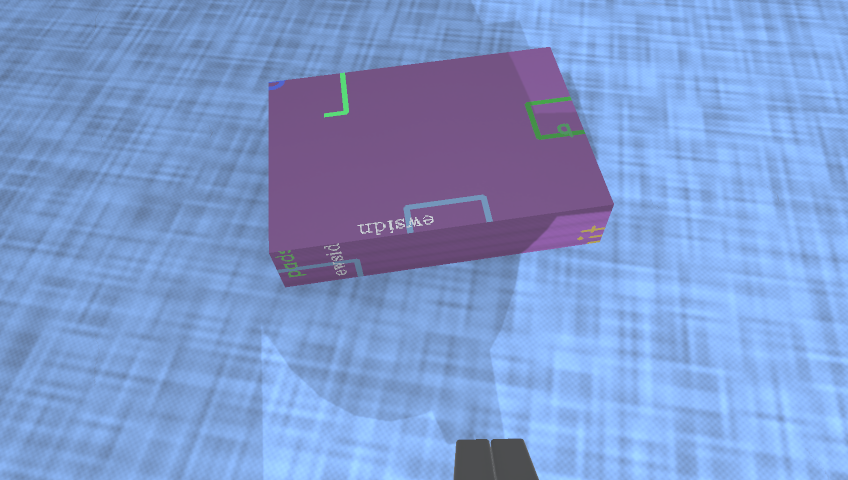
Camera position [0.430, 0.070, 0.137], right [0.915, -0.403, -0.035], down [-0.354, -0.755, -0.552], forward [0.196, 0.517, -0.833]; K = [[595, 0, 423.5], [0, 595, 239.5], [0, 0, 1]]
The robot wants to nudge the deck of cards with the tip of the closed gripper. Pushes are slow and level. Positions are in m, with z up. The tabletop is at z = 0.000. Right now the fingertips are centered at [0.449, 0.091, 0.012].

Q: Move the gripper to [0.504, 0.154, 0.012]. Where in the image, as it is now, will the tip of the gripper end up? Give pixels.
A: [565, 163]

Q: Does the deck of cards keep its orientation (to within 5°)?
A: No

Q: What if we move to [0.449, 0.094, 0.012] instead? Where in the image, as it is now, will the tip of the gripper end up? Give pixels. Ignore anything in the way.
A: [484, 460]

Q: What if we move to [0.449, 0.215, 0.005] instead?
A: [309, 103]
